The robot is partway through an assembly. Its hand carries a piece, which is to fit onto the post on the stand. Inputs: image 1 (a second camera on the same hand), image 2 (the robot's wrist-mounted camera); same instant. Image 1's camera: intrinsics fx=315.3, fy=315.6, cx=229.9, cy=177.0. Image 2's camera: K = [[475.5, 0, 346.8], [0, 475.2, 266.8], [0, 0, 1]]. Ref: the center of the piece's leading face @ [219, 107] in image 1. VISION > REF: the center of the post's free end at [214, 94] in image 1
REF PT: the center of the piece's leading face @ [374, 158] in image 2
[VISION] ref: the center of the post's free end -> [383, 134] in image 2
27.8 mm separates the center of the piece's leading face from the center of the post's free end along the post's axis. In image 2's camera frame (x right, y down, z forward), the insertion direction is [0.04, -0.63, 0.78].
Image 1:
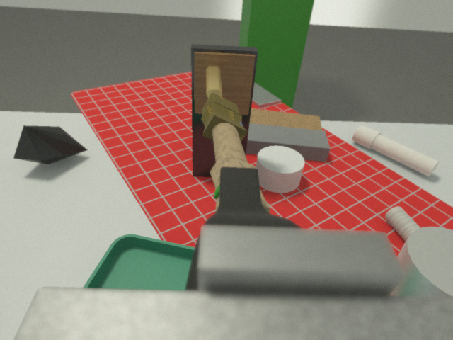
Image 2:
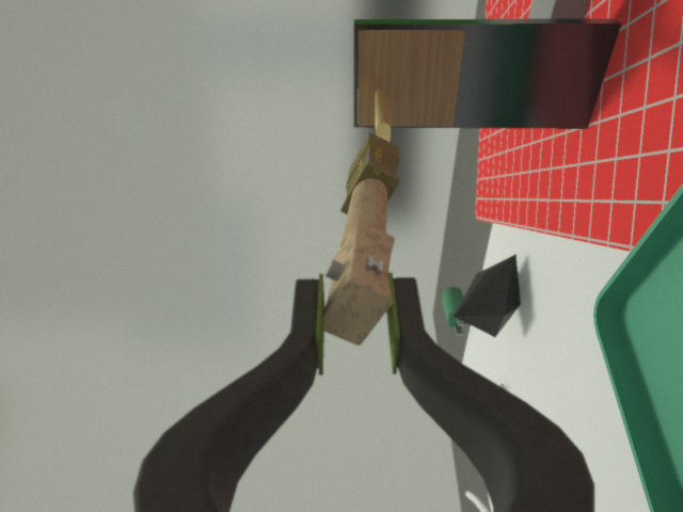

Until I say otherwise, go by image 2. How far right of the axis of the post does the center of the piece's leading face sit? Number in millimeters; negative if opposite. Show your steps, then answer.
Leading end at [374, 158], post at [383, 134]
Gap along the axis ≈ 27.8 mm
Pushed straight on, it lands at [373, 129]
Its miss has a component of 9.1 px left
Scale that way ≈ 2.3 px/mm
Offset = 9.1 / 2.3 = 4.0 mm
=> -4.0
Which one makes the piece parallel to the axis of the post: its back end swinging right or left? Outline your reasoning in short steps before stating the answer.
Leading end at [374, 158]
50 mm back along its center line: [365, 223]
If it were straight, that would be at [375, 231]
The difference has a component of 8.9 px left
At about 3.27 px/mm, that's 8.9 / 3.27 = 2.7 mm
Its back end leans asin(2.7 / 50) = 3° that way, so its leading end points right
=> right
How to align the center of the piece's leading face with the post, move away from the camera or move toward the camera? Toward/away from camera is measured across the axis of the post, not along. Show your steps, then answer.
Image 2: leading end at [374, 158], post at [383, 134]
Image 1: leading end at [219, 107], post at [214, 94]
Let g be the gap along the axis, d the offset away from image 2's camera, and s the offset to the right in image 2
s ≈ -4.0 mm
In image 2 it looks 8.7 mm out along the axis: 0.4 g + 0.92 d + 0.02 s = 8.7
In image 1 it looks 2.6 mm across the axis (right is positive): -1.0 d - 0.02 s = 2.6
Solving: g = 27.7 mm, d = -2.5 mm
=> away
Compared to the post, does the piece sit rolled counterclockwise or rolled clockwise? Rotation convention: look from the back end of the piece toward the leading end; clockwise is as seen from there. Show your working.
Across its leading end, its midline runs from [359, 150] to [388, 166]
Matched to the post, that would run from [357, 158] to [391, 159]
So it's rolled about 27° clockwise
=> clockwise
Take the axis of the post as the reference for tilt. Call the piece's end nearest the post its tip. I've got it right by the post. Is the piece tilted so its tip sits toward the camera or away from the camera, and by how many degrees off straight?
Tip away from the camera, 3°
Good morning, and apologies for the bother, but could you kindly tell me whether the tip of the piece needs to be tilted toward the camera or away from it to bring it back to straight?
Toward
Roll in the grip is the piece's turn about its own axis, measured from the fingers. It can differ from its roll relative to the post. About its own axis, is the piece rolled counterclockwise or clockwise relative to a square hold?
clockwise
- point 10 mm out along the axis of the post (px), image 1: [214, 100]
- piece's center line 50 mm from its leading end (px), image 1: [229, 151]
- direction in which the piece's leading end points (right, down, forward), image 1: [-0.12, -0.58, 0.80]
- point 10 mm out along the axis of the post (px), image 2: [383, 144]
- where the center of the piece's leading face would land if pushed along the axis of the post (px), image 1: [218, 88]
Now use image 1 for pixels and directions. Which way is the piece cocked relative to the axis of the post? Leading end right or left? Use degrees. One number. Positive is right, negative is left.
-4
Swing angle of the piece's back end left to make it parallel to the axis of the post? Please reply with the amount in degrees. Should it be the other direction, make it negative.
4
